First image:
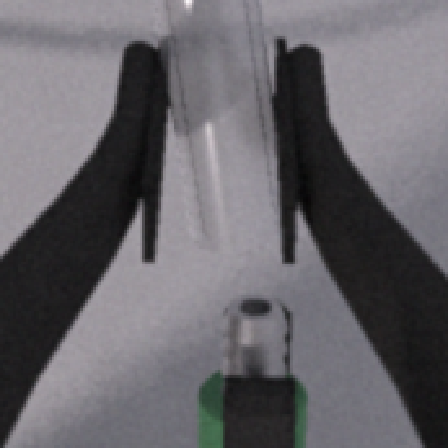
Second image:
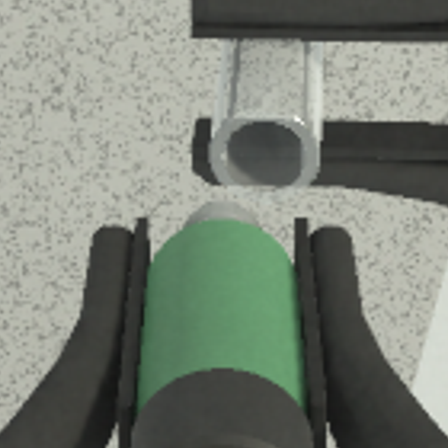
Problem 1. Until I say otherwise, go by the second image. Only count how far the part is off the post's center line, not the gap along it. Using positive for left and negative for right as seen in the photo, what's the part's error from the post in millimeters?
-4.6 mm
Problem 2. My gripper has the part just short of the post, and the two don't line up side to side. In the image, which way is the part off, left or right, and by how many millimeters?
Right, 4.6 mm
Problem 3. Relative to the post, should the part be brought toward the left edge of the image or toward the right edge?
It should be brought toward the left edge.
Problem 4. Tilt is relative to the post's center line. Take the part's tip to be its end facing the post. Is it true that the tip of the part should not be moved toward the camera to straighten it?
No
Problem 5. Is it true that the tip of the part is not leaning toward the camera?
Yes
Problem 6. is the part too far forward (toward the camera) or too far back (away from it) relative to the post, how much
too far forward, 2.0 mm
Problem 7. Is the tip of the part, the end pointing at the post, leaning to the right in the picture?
No
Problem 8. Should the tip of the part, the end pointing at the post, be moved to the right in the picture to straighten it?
Yes
